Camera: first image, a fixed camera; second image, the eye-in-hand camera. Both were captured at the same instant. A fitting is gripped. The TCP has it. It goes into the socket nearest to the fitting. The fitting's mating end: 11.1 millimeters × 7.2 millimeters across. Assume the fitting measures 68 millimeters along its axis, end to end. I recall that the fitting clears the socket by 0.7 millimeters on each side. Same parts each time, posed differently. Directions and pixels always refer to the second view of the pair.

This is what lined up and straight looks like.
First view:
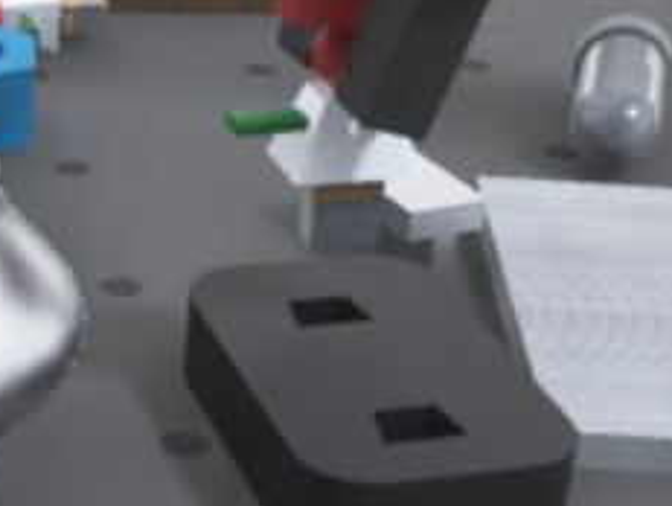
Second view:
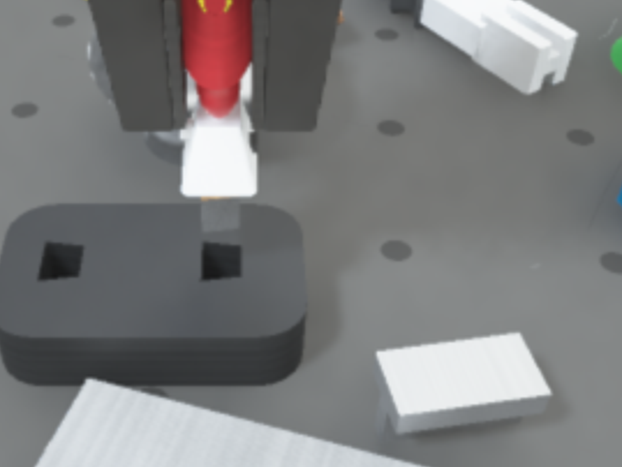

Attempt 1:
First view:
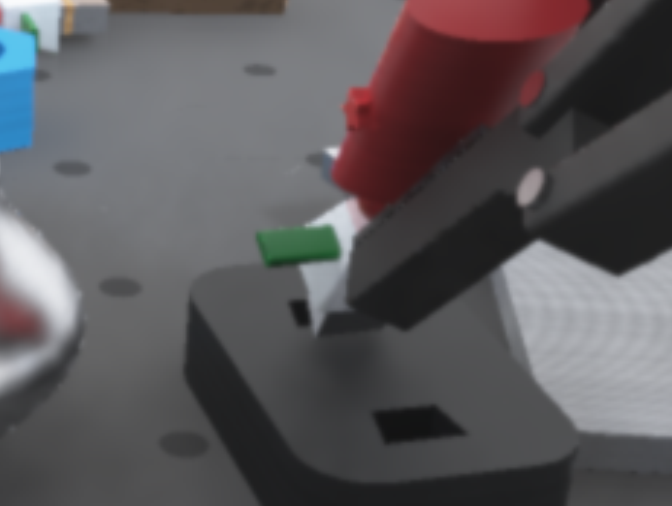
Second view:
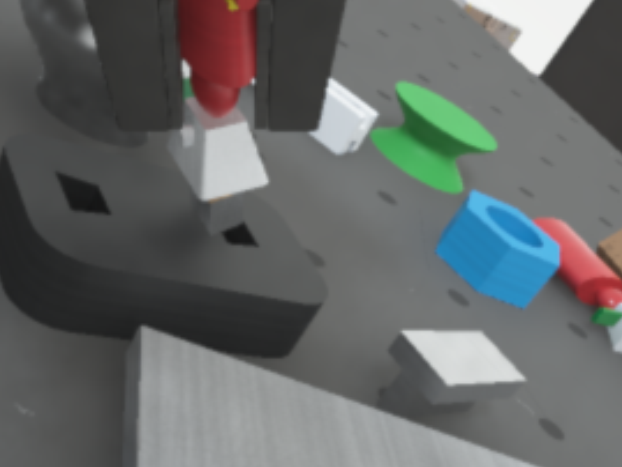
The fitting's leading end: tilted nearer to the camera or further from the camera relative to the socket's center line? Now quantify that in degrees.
Further, 19°
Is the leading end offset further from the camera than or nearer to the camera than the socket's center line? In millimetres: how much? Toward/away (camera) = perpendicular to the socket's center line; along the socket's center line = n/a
Nearer, 3.1 mm
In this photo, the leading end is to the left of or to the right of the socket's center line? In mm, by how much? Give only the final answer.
Left, 4.3 mm
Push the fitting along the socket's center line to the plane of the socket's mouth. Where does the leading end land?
(212, 224)
